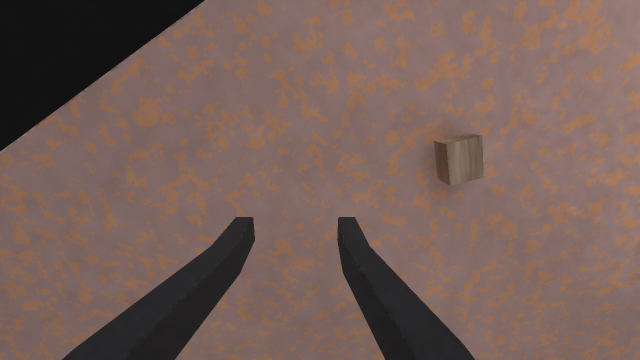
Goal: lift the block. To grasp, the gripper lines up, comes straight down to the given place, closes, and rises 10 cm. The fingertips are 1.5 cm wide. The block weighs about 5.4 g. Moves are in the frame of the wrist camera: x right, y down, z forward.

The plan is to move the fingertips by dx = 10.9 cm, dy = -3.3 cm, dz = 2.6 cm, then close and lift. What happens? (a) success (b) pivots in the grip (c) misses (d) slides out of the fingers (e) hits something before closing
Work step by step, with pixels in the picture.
Open fingertips: (429, 171) and (497, 171)
Their height above the table: 0.7 cm
Way in: clear.
The fingers overlap it by 0.8 cm from their tips.
Width at the pads: 2.4 cm
Once gripped, the pads press on it about 5° from head-on.
Weight: about 5.4 g
Center of mass: (458, 158), 0.9 cm horizontally from the middle of where it's gripped
The pads can hold that.
Answer: a
